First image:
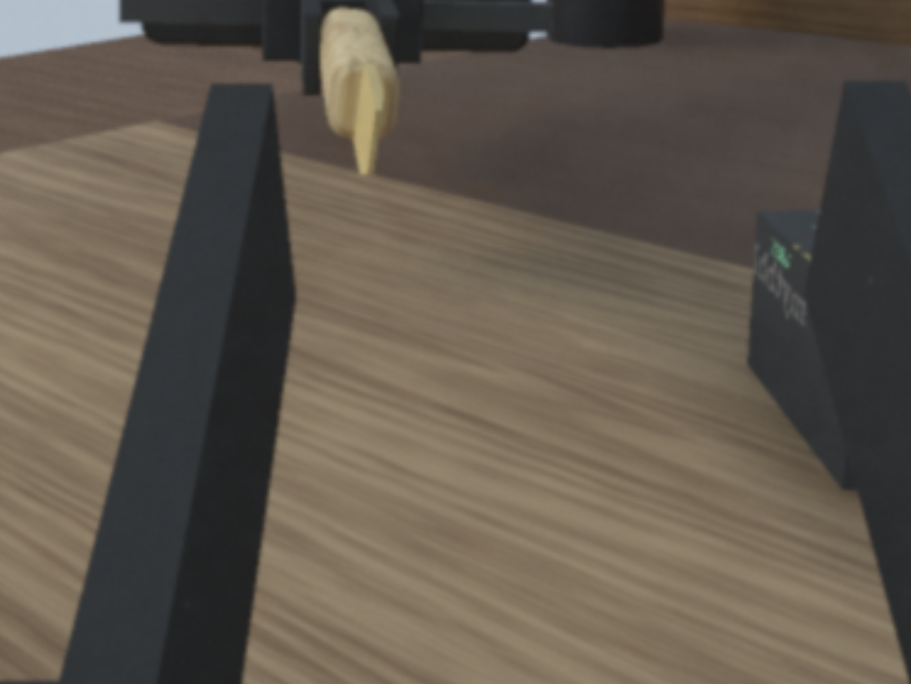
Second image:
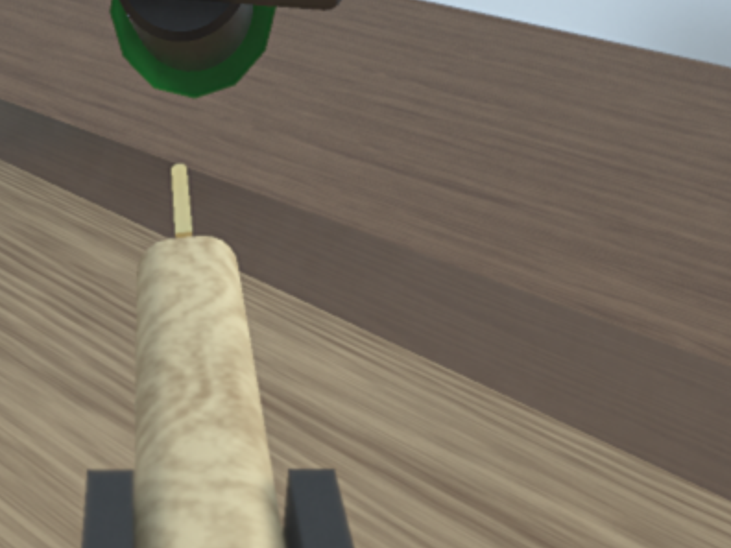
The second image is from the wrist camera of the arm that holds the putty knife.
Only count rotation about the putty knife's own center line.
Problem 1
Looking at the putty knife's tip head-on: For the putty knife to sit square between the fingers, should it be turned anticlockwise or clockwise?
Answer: anticlockwise
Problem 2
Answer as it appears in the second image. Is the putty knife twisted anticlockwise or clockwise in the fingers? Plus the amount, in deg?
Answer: 6° anticlockwise
